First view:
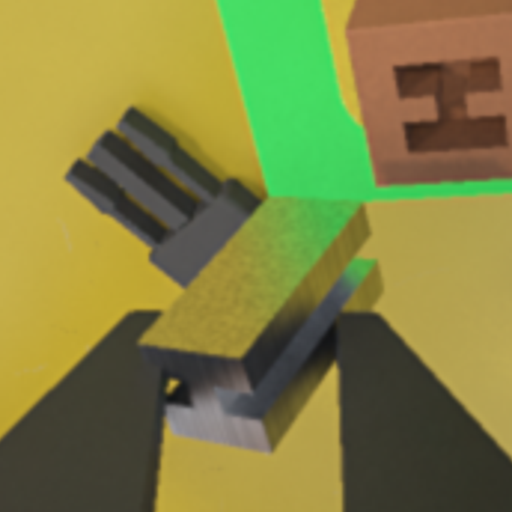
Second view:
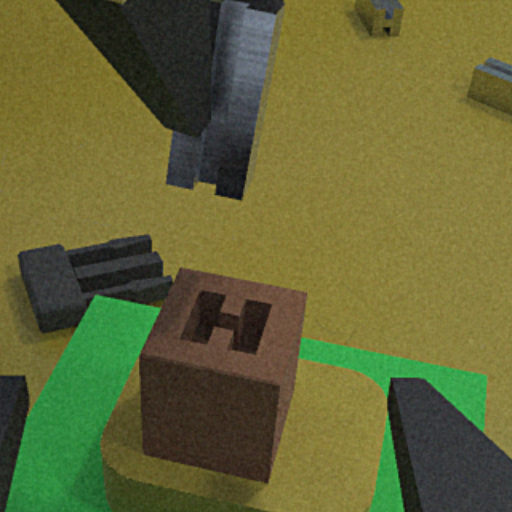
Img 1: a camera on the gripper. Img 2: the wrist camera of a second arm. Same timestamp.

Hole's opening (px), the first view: (451, 107)
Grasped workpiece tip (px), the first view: (327, 243)
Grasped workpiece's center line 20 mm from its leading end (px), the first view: (252, 337)
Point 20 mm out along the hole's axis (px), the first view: (436, 193)
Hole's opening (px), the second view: (227, 321)
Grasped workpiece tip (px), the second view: (211, 180)
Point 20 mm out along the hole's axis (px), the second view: (231, 232)
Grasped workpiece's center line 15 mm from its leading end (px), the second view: (224, 97)
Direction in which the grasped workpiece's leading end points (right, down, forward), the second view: [-0.17, 0.85, 0.49]
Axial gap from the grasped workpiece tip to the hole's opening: 19 mm
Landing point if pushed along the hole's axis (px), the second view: (208, 261)
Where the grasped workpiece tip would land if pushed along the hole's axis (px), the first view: (350, 162)

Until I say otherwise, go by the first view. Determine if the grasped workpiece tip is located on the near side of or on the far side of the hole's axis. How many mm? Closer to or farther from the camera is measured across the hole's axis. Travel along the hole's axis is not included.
12 mm to the far side

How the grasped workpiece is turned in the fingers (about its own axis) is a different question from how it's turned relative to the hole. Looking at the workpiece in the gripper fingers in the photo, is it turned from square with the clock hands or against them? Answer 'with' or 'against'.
against

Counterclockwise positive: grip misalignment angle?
+15.8°

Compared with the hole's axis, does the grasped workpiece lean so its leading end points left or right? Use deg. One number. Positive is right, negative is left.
15.7

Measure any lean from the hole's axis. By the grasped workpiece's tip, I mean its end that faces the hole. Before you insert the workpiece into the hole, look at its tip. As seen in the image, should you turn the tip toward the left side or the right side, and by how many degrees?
The left side, 15.7 degrees

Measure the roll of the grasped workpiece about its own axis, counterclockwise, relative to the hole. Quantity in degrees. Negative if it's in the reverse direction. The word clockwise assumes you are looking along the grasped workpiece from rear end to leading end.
3.0

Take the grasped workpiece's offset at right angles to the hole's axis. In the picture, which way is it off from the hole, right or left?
left

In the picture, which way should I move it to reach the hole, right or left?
right

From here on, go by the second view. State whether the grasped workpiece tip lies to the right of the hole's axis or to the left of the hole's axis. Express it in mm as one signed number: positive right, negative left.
-4

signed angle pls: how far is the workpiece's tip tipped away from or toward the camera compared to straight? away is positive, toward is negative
-14.4°

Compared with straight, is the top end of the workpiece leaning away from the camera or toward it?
Away
